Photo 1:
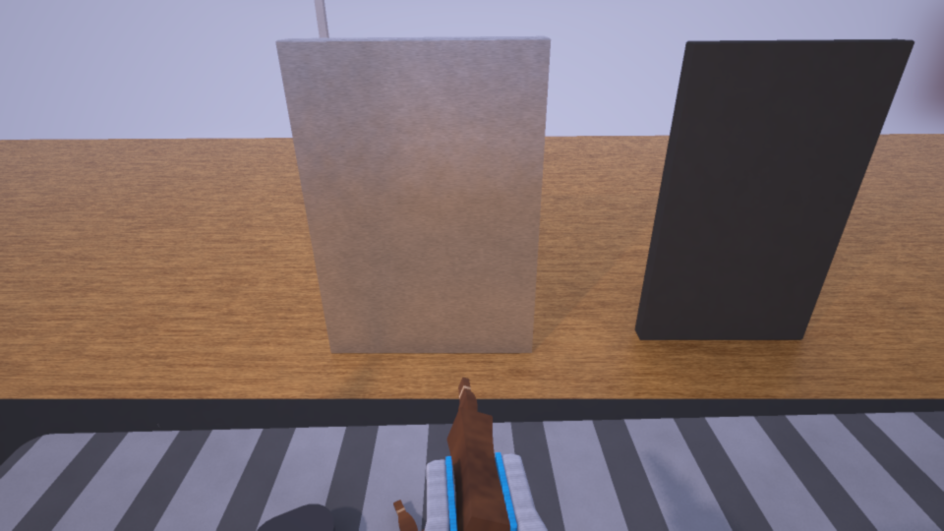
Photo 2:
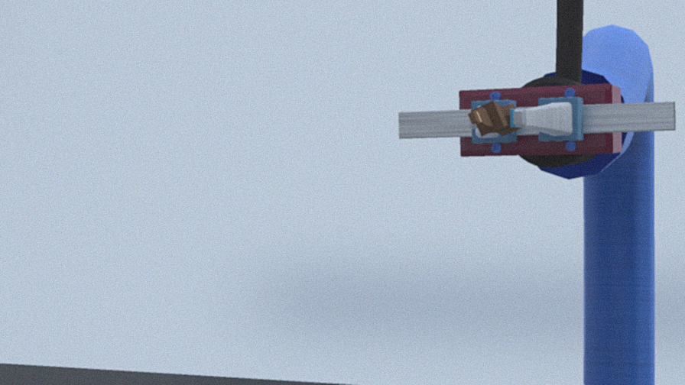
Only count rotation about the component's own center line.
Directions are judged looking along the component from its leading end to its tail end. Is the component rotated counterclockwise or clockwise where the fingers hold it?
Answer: counterclockwise
